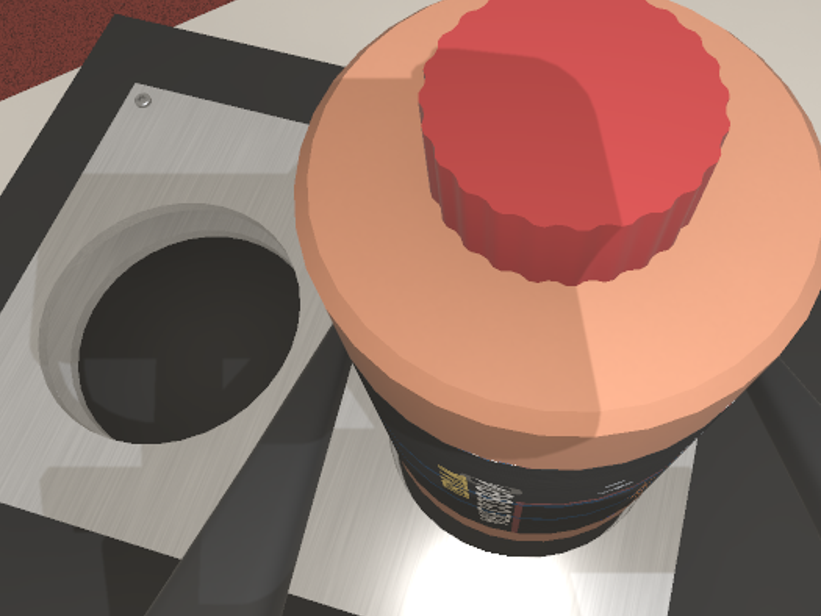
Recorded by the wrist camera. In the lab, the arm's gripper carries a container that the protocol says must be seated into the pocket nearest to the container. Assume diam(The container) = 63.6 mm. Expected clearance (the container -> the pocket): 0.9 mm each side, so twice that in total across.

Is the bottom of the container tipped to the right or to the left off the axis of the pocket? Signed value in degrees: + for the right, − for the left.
0

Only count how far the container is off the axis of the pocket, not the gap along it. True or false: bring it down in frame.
True

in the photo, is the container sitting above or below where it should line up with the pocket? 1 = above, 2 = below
1

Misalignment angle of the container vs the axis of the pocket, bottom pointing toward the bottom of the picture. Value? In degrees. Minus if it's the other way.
2

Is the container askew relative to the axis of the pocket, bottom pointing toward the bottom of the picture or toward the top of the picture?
Down
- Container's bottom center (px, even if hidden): (529, 393)
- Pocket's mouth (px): (524, 413)
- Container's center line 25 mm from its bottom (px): (535, 354)
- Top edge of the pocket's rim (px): (521, 288)
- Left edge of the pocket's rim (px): (388, 413)
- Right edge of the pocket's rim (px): (660, 413)
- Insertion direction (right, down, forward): [0.00, 0.40, 0.91]
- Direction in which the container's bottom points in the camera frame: [0.01, 0.44, 0.90]

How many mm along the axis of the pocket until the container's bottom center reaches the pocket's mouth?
Unclear when looking along the axis: roughly 8 to 27 mm. A look from the side would settle it.
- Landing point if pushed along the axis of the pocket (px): (526, 408)
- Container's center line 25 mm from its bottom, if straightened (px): (536, 358)
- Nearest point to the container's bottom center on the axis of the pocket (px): (526, 398)
